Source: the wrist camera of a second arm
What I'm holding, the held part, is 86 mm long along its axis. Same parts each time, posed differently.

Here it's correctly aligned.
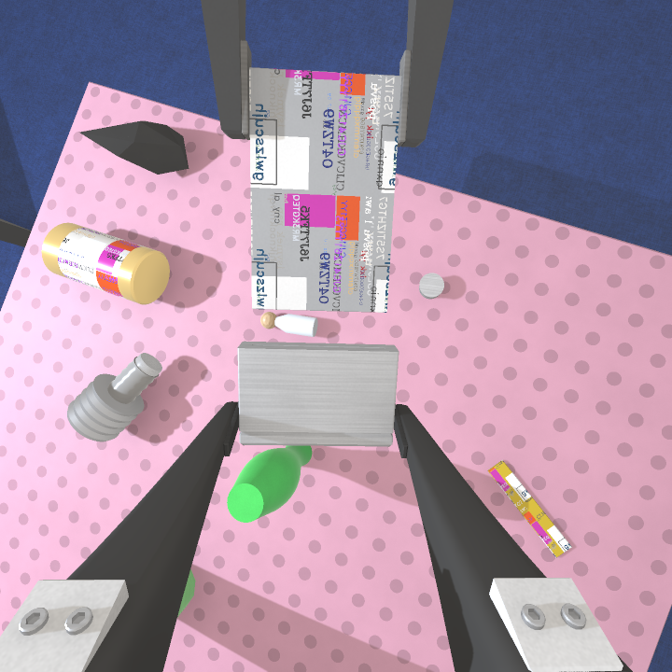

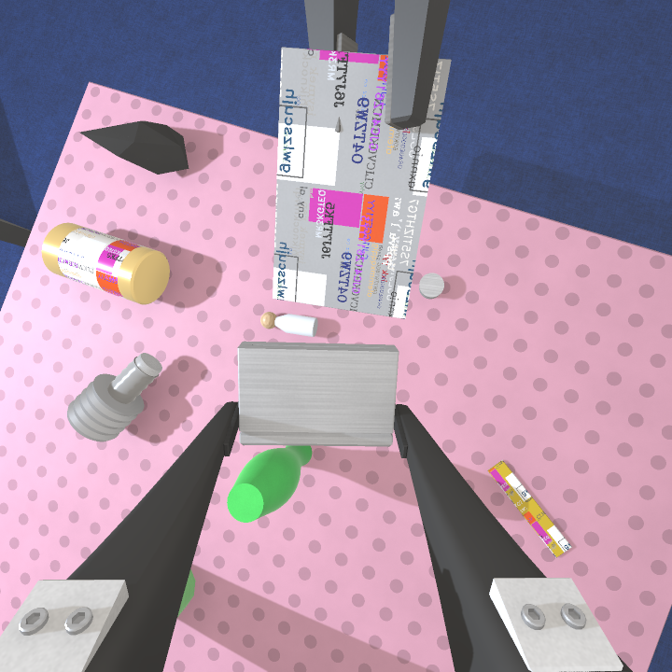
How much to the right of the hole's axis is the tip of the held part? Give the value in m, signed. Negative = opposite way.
0.0070

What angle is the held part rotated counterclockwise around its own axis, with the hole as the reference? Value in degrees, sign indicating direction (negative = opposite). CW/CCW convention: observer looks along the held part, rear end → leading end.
-12

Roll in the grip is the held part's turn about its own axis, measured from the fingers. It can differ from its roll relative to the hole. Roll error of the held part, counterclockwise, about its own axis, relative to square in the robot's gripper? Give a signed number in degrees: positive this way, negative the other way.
28

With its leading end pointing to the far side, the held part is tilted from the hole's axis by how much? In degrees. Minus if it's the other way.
11

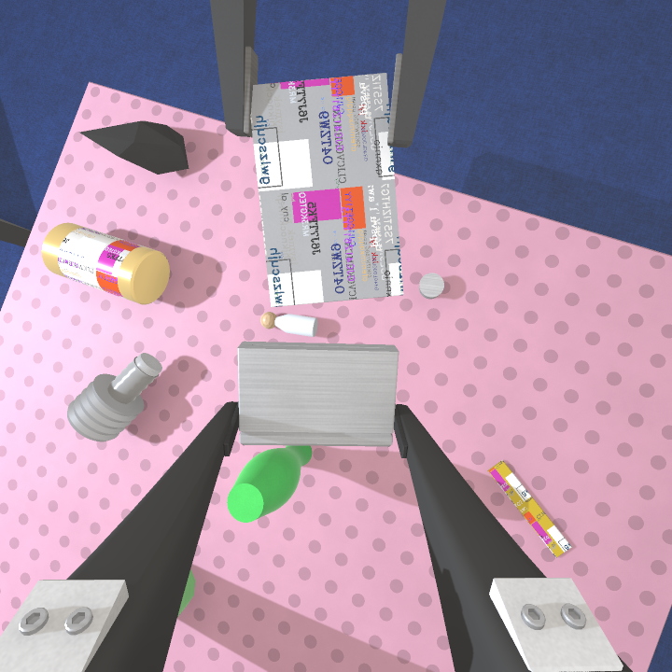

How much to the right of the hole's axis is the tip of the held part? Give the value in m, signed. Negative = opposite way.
0.0069

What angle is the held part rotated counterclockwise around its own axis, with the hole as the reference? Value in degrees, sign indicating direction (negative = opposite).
-2

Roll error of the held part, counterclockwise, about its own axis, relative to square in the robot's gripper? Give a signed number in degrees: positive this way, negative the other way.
6

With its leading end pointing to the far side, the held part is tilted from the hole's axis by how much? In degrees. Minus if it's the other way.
-7

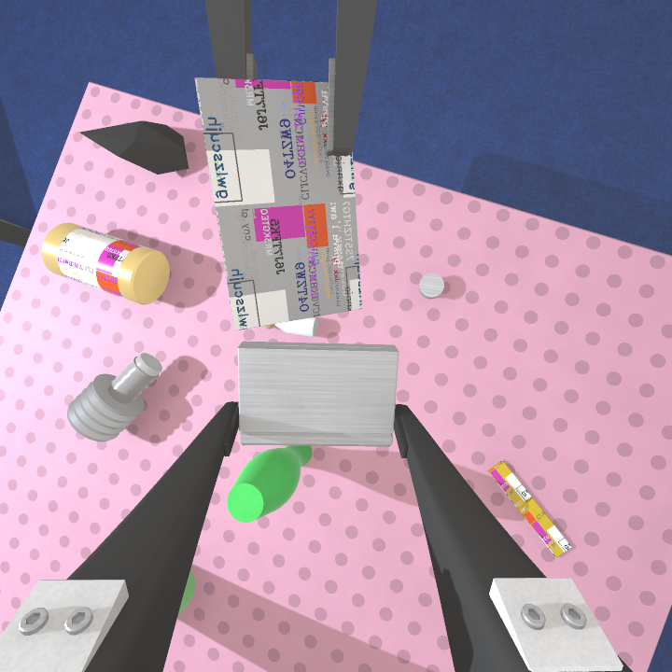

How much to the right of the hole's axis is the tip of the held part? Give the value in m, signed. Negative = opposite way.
-0.0073

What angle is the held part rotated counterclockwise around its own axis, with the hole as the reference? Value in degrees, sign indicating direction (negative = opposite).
19

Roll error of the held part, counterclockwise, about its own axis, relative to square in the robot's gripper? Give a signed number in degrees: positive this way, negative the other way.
20

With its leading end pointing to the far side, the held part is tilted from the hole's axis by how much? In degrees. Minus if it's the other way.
4

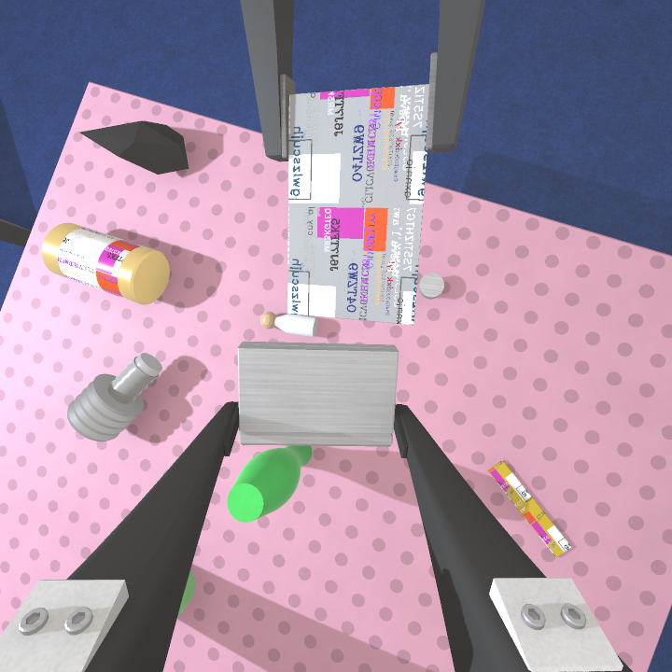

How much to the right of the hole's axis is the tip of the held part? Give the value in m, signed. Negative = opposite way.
0.0115

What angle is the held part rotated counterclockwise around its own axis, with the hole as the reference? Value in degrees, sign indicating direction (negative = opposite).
-19

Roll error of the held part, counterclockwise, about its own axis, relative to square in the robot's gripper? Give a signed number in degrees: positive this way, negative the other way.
4

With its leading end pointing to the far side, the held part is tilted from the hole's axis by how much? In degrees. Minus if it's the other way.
0

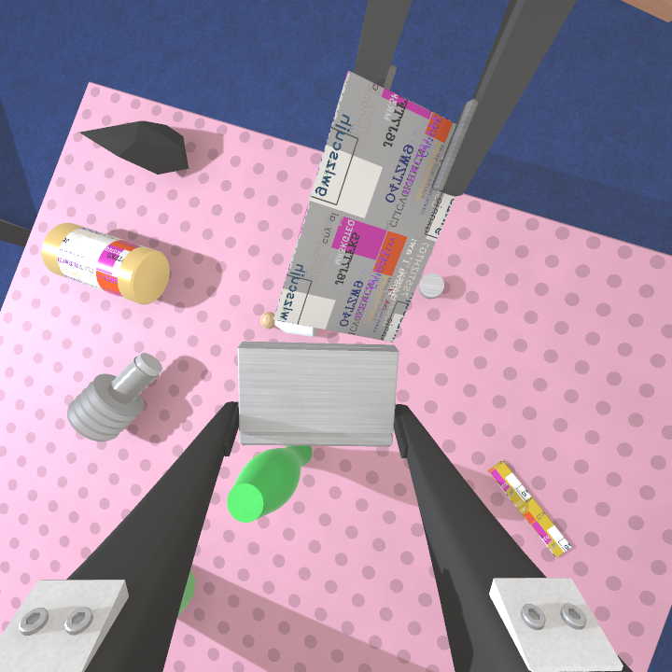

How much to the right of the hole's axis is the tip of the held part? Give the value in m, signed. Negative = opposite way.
0.0072

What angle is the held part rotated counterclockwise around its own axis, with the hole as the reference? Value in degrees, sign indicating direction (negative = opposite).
18

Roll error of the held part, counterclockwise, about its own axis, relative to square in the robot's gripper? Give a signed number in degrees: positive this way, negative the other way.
18

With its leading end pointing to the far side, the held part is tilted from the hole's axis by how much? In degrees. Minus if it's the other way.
9

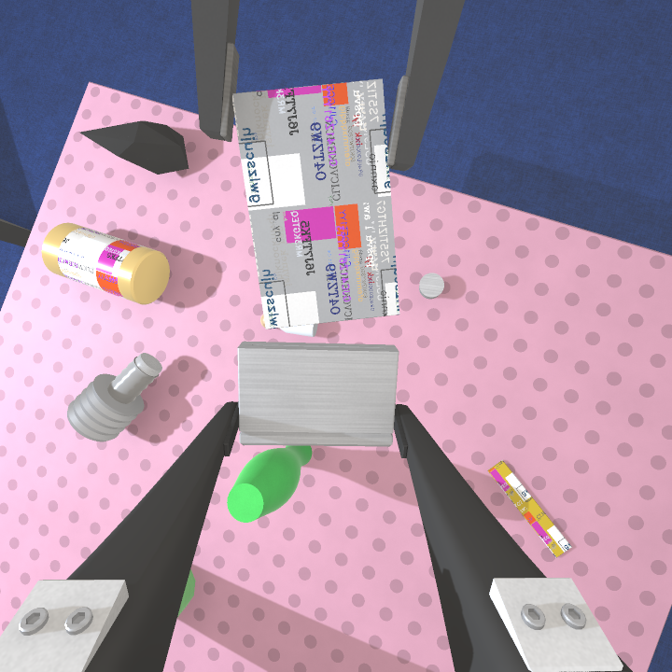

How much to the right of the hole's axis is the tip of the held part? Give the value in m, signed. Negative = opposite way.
0.0053

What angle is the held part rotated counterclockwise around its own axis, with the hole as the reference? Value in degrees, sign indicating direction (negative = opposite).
0

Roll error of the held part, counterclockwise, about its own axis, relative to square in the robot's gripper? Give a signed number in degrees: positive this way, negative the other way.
0

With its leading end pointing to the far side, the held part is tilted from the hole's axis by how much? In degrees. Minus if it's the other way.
0

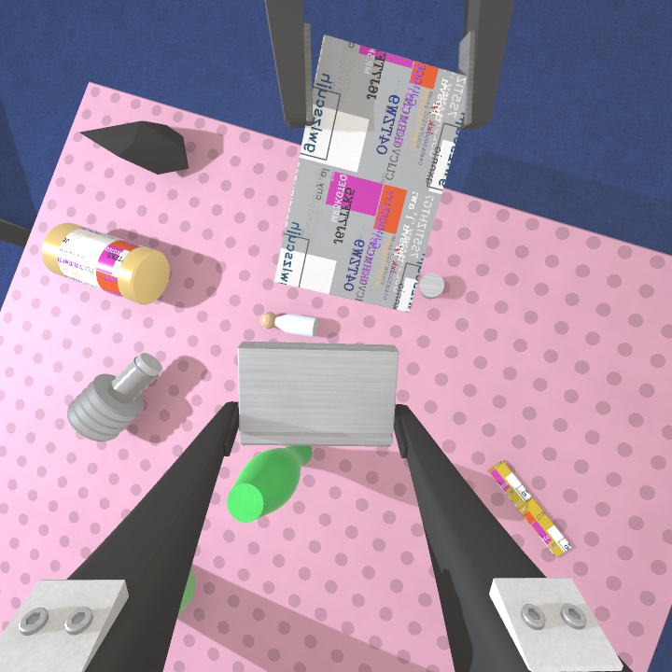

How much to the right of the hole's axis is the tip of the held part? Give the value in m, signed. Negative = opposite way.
0.0087

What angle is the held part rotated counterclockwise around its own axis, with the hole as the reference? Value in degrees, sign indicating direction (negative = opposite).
0

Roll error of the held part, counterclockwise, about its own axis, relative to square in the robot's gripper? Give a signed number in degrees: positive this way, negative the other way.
-5
